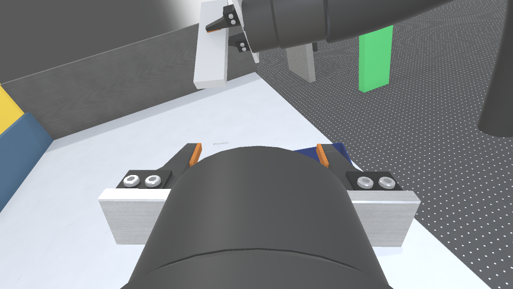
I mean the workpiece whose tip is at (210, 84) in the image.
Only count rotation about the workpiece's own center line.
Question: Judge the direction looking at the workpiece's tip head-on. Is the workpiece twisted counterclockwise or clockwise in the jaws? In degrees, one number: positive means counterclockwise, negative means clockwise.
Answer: -7

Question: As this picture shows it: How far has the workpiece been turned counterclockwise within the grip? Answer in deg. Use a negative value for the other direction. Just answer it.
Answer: -7
